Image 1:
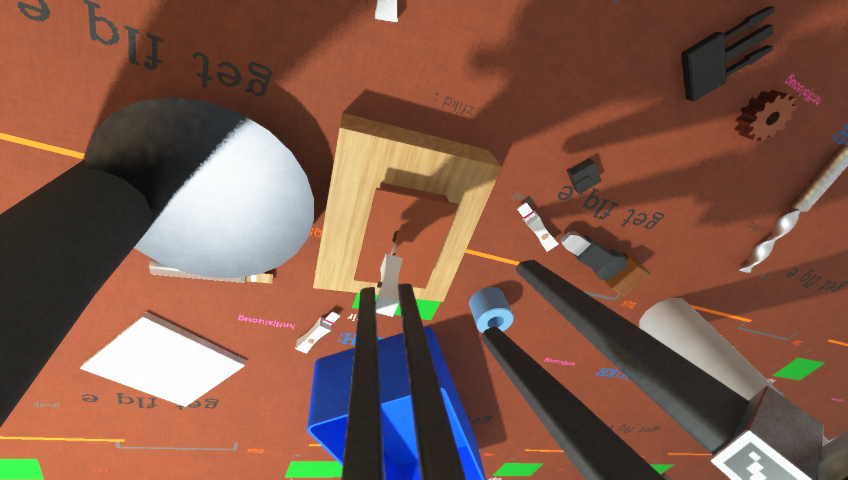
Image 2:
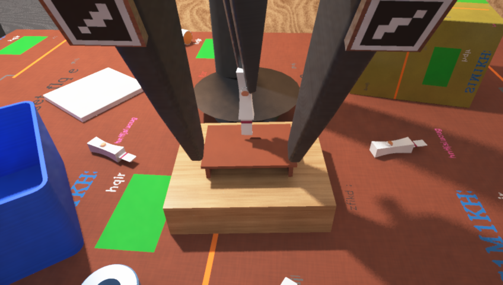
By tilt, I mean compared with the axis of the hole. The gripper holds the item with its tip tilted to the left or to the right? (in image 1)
The tip is tilted to the right.
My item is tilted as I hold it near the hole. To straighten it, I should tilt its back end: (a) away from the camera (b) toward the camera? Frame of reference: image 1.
a
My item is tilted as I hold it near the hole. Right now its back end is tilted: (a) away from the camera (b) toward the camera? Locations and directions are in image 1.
b
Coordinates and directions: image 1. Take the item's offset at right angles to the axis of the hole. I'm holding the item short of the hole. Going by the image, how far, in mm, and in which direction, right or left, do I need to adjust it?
2 mm, right
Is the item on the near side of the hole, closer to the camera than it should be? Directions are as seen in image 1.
No
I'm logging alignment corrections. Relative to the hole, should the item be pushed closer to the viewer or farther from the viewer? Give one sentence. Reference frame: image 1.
It should be pushed closer to the viewer.
